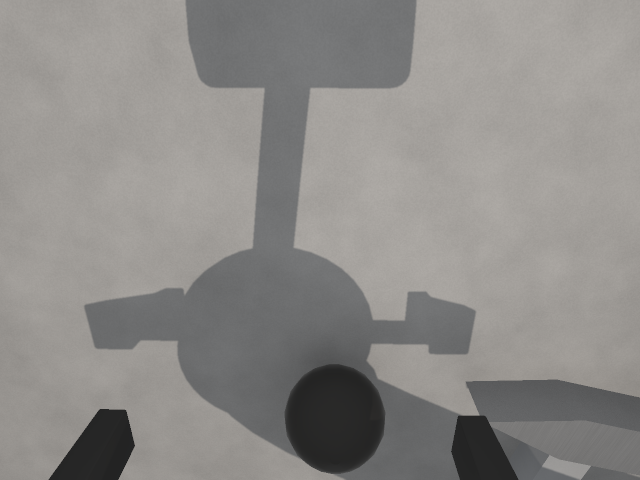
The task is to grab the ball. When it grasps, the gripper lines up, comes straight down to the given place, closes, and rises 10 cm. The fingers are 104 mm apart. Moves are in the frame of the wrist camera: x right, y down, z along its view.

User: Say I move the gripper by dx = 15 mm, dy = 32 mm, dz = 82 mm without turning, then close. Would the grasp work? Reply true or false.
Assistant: true

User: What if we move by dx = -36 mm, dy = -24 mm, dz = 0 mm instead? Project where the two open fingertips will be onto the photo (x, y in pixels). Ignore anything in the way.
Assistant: [18, 353] and [340, 358]

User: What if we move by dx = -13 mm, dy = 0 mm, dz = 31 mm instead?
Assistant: [133, 393] and [396, 398]

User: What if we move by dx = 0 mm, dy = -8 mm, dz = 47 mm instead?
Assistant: [179, 360] and [419, 364]

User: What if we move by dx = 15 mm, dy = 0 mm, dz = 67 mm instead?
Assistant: [225, 366] and [441, 369]

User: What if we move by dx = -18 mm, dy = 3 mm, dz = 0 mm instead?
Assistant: [73, 438] and [396, 444]

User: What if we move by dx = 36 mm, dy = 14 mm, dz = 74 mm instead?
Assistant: [269, 389] and [478, 393]
